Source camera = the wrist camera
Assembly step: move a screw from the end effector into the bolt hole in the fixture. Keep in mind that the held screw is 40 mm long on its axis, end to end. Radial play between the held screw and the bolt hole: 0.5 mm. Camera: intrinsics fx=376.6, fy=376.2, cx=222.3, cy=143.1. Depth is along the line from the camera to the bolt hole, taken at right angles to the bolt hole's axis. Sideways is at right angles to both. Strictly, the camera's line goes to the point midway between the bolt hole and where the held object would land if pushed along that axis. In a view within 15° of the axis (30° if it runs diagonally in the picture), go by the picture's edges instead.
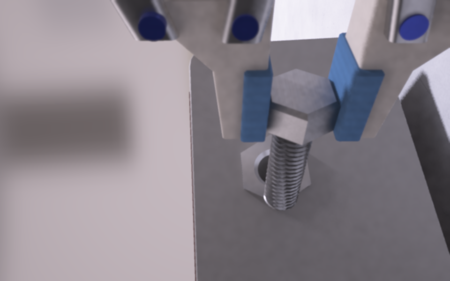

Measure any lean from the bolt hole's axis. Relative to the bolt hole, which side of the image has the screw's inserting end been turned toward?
Right

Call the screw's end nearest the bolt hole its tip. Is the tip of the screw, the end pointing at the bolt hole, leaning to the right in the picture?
Yes

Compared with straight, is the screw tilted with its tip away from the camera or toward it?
It's tilted with its tip toward the camera.

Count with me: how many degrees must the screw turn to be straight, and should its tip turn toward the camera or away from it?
16.6 degrees, away from the camera.

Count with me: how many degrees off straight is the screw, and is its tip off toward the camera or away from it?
16.6 degrees, toward the camera.

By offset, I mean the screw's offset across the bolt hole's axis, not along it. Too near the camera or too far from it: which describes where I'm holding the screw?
Too near the camera.

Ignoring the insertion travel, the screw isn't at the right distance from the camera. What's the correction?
Move it farther from the camera.

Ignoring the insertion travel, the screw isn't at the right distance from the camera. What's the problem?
It's too close to the camera.

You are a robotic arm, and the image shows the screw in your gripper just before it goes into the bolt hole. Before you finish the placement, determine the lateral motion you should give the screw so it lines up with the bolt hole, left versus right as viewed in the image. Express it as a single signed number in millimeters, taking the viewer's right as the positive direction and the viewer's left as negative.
-4.5 mm

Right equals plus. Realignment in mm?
-4.5 mm
